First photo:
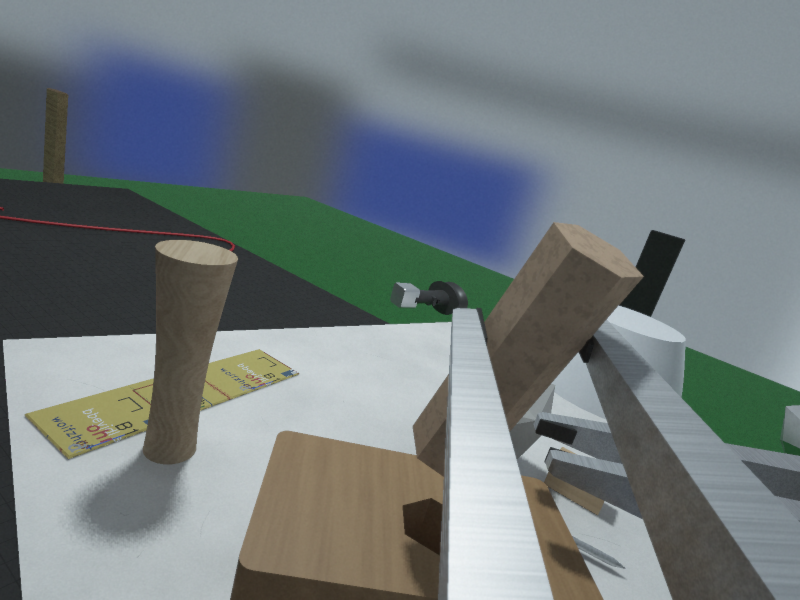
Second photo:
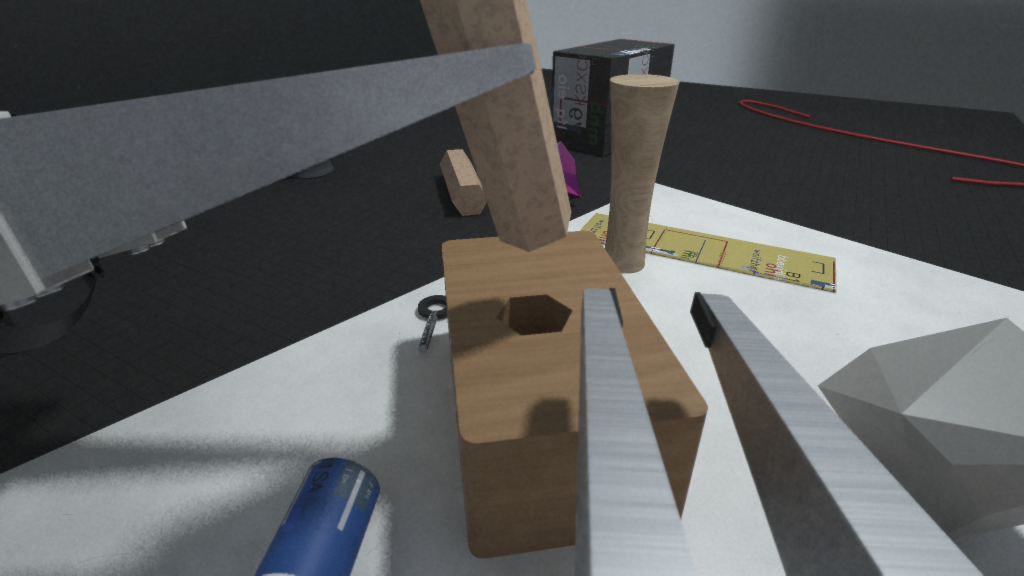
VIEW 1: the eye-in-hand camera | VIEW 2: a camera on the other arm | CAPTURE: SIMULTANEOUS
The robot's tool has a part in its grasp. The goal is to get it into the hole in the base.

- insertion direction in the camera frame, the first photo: [-0.26, 0.92, 0.29]
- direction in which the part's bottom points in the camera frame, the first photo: [-0.42, 0.75, 0.51]

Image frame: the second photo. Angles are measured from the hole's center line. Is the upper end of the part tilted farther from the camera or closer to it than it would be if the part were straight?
closer

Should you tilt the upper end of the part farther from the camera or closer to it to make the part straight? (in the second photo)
farther
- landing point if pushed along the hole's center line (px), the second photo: (534, 304)
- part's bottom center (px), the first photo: (444, 448)
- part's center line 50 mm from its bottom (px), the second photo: (490, 58)
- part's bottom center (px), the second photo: (535, 226)
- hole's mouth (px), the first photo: (435, 524)
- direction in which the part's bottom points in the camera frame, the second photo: [0.24, 0.72, 0.66]
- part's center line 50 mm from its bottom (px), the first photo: (537, 326)

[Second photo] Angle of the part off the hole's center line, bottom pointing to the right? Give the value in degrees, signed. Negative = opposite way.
13.0

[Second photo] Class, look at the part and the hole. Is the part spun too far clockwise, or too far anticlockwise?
anticlockwise

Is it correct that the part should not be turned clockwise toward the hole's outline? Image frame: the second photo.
No
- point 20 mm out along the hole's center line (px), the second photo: (535, 256)
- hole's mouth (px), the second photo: (534, 313)

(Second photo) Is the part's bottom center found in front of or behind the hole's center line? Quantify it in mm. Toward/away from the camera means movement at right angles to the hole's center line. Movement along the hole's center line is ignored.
behind, 5 mm
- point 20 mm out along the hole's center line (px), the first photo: (453, 473)
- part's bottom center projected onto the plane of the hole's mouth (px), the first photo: (419, 520)

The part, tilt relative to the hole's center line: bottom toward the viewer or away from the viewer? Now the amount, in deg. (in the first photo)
away, 11.4°

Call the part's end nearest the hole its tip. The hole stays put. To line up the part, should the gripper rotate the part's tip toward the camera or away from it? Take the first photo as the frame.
Rotate the tip 11.4° toward the camera.
